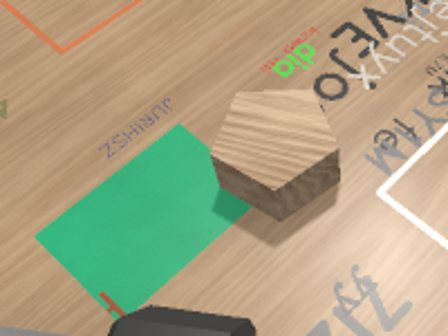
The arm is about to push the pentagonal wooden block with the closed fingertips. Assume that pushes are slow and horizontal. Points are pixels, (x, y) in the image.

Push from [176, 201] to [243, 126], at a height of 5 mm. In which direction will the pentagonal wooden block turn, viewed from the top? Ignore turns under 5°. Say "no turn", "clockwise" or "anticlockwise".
clockwise
